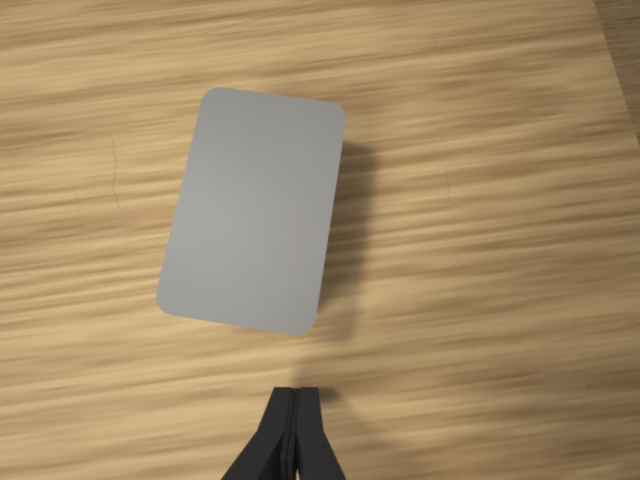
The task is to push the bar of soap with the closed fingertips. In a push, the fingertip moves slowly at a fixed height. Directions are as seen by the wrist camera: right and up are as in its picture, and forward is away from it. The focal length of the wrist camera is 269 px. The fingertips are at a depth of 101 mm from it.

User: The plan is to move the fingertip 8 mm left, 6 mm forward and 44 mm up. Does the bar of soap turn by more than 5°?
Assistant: No.
